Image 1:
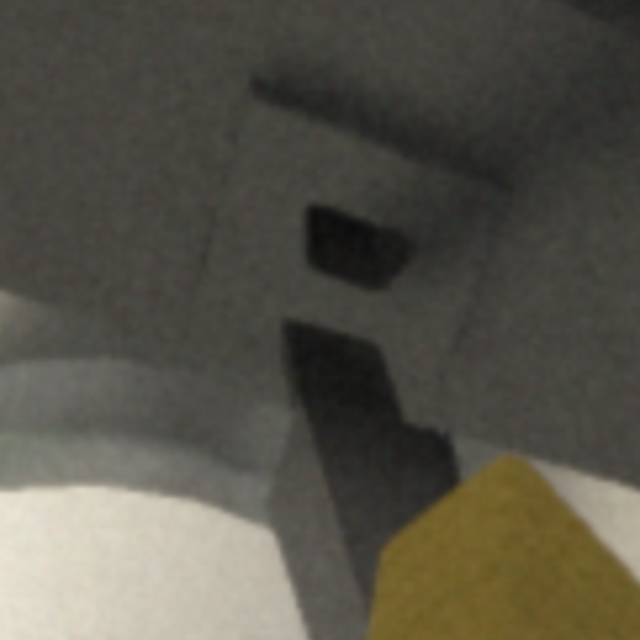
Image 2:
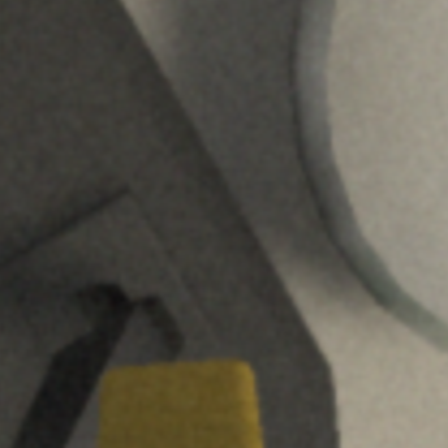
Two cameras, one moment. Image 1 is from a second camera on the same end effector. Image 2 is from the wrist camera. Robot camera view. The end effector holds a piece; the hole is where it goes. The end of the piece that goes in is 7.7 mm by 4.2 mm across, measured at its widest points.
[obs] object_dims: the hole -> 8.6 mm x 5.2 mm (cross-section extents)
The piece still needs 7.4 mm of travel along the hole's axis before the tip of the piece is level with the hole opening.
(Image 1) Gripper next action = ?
Swing the piece's back end 5° to the left and 2° nearer to the camera, pivoting on its tip. Move the piece 3.1 mm to the right and 4.6 mm nearer to the camera. Then push it straight in.
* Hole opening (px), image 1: [354, 251]
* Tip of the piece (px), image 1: [324, 353]
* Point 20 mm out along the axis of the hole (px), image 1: [371, 372]
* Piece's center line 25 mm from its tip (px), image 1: [379, 544]
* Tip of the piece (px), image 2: [155, 326]
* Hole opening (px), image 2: [112, 317]
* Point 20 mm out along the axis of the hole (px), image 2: [87, 394]
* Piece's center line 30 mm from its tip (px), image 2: [101, 433]
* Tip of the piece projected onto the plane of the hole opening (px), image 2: [161, 301]
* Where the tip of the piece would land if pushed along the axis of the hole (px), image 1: [320, 311]
